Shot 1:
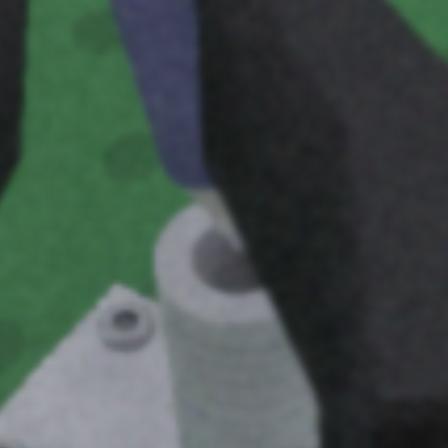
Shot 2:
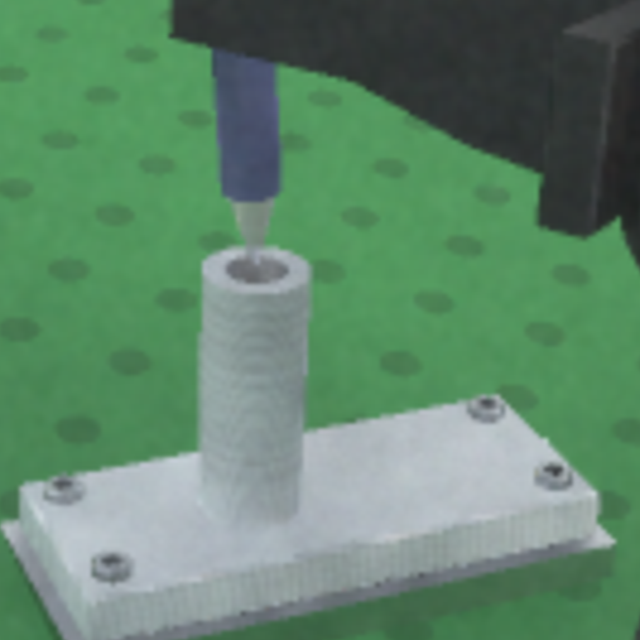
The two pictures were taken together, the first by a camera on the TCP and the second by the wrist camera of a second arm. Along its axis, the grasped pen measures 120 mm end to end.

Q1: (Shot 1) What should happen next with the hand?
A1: Swing the grasped pen's back end 7 degrees right, pivoting on its leading end. Then slide it straight in.
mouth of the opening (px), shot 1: (241, 255)
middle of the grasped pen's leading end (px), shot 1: (239, 246)
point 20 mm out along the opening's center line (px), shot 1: (225, 93)
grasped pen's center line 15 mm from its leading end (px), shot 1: (204, 128)
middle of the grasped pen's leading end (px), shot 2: (255, 262)
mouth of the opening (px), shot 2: (256, 269)
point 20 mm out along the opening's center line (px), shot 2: (258, 136)
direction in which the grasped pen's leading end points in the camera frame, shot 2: [0.16, 0.81, 0.57]
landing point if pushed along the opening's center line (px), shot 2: (255, 269)
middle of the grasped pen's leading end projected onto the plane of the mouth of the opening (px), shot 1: (240, 254)

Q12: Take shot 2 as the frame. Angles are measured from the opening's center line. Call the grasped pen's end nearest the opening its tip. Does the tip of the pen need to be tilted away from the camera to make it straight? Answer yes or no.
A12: no

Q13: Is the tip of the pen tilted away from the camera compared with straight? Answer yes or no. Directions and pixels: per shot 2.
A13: yes
